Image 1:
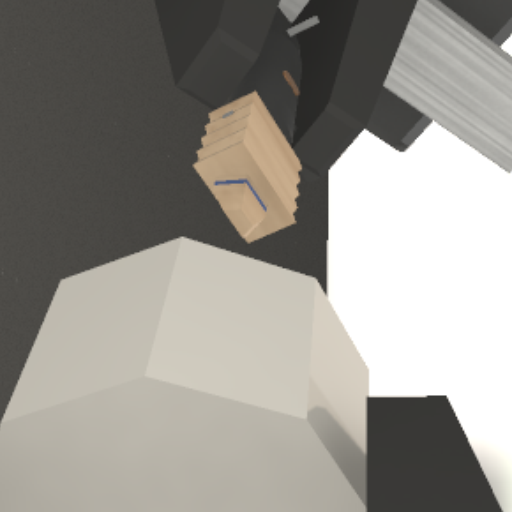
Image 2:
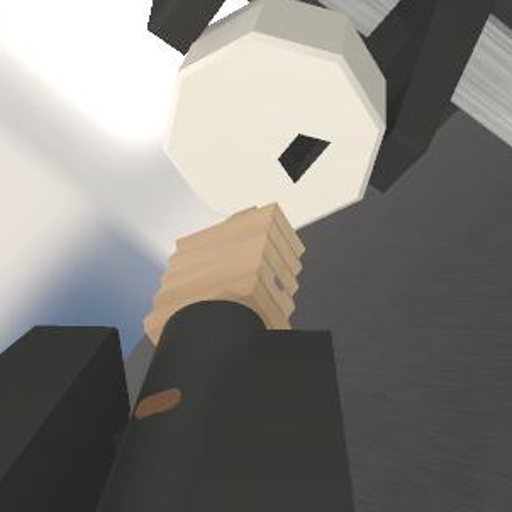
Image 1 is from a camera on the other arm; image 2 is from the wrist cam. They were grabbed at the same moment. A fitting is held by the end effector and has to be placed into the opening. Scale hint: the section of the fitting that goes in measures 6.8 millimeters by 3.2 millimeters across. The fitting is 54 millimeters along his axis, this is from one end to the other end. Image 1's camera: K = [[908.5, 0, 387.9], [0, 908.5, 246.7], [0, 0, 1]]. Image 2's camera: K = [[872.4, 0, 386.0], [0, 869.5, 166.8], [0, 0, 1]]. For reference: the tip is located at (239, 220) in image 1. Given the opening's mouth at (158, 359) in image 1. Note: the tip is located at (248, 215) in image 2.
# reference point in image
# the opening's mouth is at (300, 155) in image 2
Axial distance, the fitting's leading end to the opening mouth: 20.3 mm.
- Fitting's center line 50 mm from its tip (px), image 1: (277, 38)
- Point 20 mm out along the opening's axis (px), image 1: (192, 226)
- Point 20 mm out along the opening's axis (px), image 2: (284, 241)
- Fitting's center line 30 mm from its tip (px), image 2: (186, 433)
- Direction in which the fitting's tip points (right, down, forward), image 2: [0.02, -0.50, 0.86]
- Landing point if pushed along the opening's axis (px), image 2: (270, 130)
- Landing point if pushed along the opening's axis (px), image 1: (214, 354)
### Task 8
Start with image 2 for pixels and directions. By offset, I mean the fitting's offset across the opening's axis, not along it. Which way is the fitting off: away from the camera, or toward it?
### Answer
toward
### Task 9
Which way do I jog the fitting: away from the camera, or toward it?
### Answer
away
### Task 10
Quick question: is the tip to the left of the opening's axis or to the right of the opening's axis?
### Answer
Left
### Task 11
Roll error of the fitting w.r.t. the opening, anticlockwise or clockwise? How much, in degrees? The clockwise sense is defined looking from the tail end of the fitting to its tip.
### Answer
Clockwise, 27 degrees
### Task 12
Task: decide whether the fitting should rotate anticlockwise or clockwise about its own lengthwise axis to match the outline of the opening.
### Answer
Anticlockwise
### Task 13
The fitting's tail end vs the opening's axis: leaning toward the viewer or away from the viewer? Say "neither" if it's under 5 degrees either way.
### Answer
neither
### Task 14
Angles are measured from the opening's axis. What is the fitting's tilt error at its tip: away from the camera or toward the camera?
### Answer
The tip is off by 2° toward the camera.
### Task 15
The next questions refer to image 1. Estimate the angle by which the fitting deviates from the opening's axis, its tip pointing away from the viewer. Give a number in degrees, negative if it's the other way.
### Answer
-2
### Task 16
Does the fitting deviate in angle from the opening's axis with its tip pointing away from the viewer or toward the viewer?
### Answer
Toward
